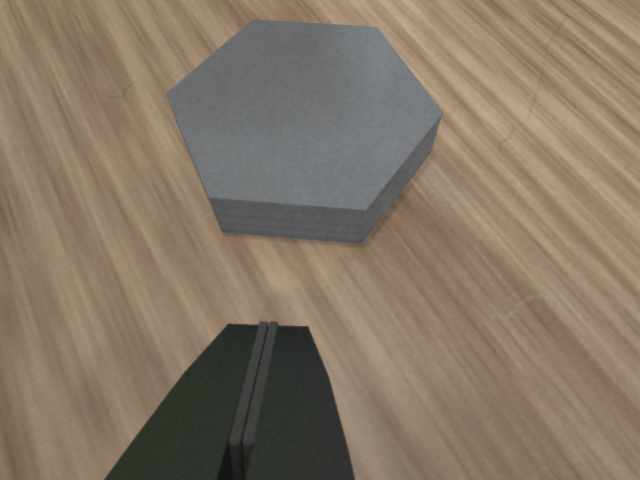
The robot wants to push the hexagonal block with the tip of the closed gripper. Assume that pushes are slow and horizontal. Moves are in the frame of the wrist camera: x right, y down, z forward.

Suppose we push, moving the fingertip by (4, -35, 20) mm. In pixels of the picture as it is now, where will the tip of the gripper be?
(299, 158)

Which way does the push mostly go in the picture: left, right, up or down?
up

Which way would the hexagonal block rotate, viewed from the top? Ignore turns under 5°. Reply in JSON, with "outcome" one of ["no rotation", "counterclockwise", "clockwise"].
{"outcome": "no rotation"}
